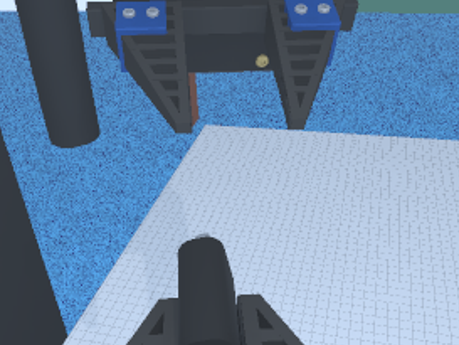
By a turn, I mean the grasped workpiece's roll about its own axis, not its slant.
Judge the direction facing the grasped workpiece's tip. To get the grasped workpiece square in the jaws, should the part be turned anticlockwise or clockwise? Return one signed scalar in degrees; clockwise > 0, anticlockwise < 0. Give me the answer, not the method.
-11.6
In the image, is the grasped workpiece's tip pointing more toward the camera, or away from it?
away
